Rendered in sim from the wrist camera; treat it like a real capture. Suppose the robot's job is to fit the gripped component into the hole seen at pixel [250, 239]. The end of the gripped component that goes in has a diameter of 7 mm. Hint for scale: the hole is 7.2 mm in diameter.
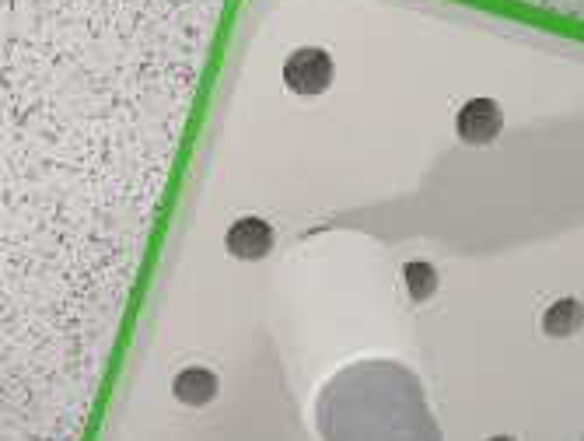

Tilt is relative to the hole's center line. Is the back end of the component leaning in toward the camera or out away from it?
toward

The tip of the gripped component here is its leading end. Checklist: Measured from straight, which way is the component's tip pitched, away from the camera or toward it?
The tip is pitched 2° away from the camera.

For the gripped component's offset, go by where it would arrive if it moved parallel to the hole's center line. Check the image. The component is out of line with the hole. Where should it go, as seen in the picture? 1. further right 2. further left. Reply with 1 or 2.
2

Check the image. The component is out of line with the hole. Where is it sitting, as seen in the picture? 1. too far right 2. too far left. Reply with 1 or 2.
1
